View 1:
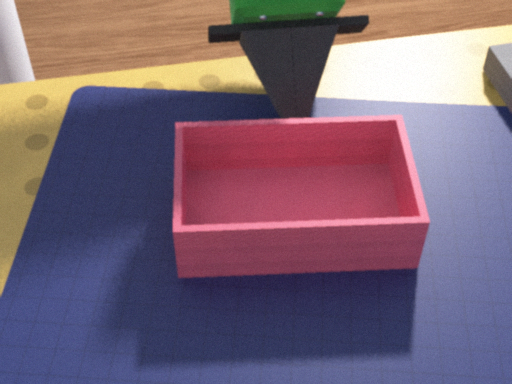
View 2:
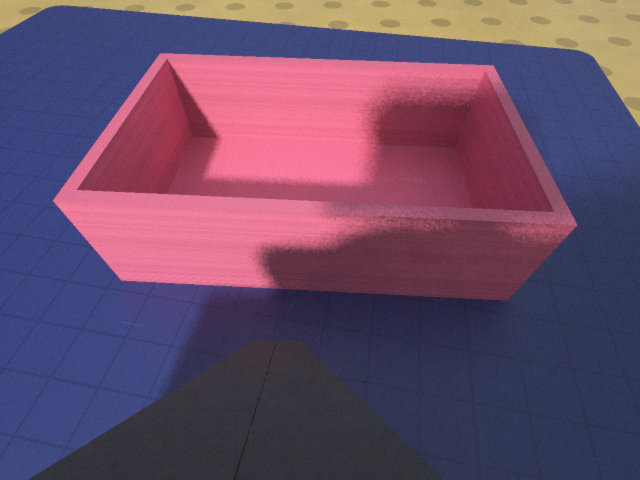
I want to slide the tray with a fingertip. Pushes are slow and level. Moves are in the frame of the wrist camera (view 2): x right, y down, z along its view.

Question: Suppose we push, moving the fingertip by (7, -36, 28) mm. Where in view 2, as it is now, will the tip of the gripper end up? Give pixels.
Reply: (308, 229)

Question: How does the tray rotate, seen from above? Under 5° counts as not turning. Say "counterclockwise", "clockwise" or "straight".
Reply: straight
